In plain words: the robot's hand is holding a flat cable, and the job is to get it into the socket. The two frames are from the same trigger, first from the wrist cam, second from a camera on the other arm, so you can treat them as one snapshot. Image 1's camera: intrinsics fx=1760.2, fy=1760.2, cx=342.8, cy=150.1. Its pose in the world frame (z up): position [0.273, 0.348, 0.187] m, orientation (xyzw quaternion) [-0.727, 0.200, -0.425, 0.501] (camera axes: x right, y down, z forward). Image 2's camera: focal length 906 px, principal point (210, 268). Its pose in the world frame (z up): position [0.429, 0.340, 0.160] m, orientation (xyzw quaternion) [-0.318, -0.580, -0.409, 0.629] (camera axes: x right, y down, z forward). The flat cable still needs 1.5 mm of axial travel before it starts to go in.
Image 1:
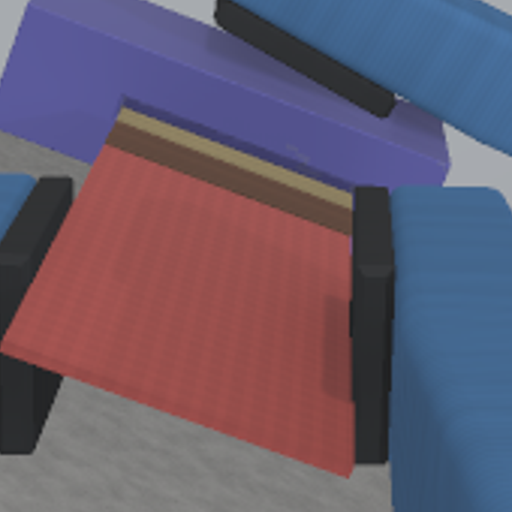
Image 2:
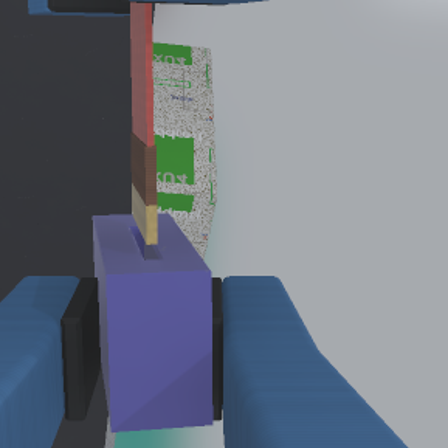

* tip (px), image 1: (235, 157)
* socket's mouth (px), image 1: (236, 152)
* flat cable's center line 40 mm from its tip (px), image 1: (190, 353)
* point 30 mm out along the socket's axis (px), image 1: (206, 285)
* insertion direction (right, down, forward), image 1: [0.00, -0.27, 0.96]
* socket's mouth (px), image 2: (144, 241)
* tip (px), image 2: (143, 228)
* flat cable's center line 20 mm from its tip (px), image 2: (140, 44)
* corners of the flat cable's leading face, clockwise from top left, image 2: (132, 214), (141, 214), (157, 244), (146, 244)
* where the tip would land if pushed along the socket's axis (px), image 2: (144, 241)
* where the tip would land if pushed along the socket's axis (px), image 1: (236, 152)
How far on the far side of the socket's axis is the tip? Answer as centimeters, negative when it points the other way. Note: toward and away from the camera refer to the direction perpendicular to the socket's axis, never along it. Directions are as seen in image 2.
0.00
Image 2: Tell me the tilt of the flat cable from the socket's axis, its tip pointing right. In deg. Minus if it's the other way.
0
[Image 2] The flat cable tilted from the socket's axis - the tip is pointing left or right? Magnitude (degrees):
0°
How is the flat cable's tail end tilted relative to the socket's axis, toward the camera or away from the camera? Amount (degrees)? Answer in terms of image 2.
0°
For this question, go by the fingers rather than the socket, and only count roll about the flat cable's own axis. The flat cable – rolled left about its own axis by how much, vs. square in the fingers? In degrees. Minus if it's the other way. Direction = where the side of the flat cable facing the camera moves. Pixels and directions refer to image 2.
20
